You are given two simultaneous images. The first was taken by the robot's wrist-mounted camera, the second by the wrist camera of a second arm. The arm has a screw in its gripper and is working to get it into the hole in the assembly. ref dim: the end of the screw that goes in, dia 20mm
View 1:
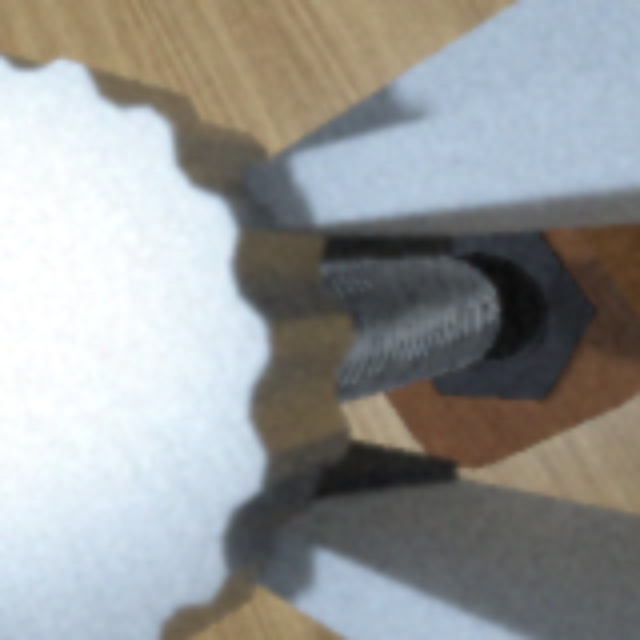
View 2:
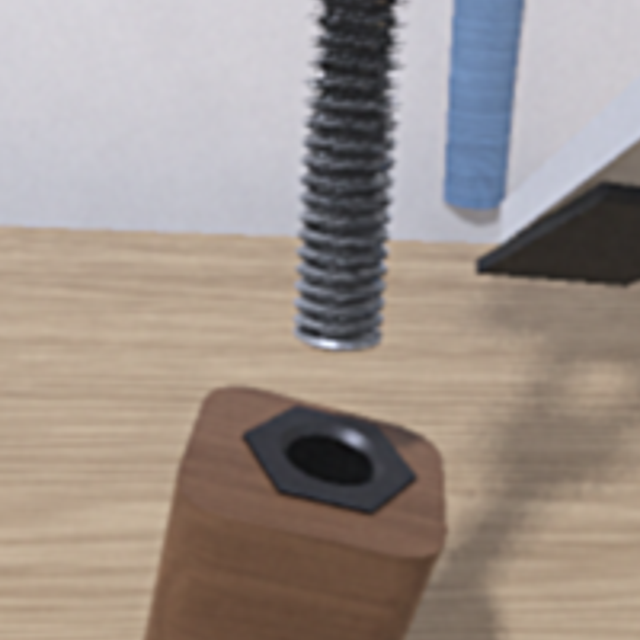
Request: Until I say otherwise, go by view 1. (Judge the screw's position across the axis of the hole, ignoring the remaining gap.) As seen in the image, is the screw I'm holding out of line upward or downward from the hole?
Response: upward
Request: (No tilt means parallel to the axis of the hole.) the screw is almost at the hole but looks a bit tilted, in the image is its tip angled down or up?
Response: its tip is angled down.
